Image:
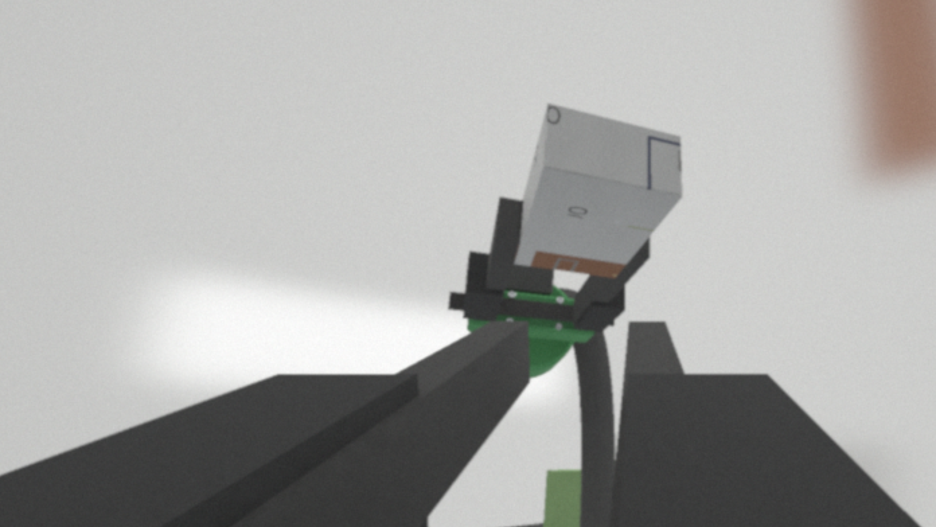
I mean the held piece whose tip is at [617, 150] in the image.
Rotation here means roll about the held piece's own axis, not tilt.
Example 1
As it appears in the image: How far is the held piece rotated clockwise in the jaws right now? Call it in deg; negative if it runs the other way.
0
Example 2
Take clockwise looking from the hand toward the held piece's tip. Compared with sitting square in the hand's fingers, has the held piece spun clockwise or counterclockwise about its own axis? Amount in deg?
0 degrees
